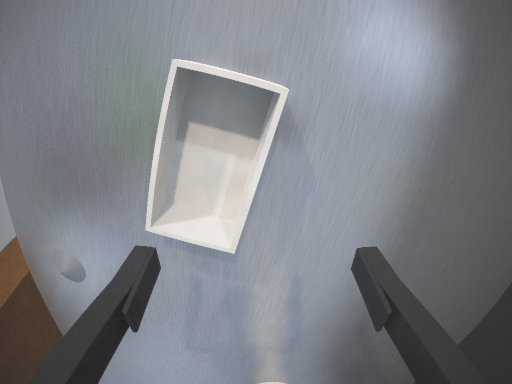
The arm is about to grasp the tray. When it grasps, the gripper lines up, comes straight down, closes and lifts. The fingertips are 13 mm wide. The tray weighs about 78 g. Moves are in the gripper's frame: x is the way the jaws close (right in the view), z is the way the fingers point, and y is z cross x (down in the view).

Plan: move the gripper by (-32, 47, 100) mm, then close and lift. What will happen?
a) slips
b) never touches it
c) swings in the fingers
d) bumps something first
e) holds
a
